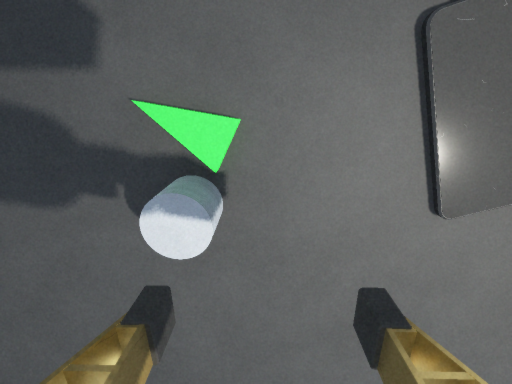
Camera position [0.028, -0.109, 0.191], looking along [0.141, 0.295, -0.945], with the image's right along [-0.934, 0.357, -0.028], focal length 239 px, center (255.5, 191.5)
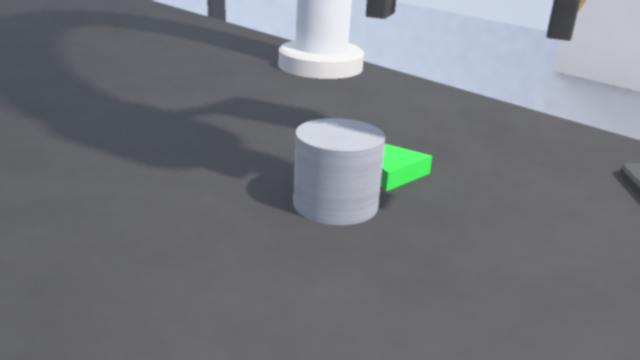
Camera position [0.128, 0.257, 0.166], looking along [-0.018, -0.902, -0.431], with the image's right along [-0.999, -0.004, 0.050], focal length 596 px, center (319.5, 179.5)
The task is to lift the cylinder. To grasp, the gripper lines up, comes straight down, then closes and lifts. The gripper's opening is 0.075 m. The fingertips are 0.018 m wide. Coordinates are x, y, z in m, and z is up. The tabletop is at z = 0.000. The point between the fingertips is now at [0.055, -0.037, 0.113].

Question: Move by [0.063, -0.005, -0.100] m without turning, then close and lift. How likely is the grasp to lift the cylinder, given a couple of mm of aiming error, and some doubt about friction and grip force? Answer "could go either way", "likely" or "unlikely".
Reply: likely

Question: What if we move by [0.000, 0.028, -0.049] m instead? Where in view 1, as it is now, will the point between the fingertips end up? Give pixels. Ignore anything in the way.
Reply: [278, 279]

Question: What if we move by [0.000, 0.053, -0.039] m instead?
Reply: [292, 320]
